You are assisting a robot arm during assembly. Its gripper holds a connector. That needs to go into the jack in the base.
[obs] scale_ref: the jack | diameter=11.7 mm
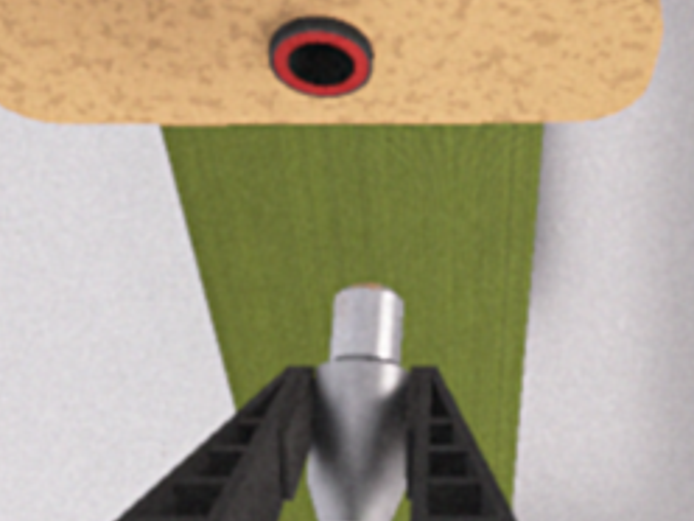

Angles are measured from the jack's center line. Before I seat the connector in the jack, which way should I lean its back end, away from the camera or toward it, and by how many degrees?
Toward the camera, by 6 degrees.
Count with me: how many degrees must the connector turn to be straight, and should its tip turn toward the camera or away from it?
6 degrees, away from the camera.
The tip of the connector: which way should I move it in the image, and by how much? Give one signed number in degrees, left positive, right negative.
2°
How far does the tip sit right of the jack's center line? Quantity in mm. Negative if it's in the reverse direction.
9.4
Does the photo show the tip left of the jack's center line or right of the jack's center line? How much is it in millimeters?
9.4 mm right
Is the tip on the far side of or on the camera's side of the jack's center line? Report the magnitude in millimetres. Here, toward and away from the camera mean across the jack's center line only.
6.5 mm to the far side
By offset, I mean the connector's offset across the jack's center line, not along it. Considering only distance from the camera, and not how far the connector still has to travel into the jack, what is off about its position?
It is too far from the camera
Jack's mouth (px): (321, 64)
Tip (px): (369, 291)
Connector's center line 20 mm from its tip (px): (361, 411)
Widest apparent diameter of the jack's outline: 70 px
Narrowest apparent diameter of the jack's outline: 45 px
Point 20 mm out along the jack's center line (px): (316, 166)
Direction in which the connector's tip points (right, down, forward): [0.05, -0.97, 0.25]
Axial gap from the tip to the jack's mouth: 38.9 mm
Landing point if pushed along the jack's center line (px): (375, 93)
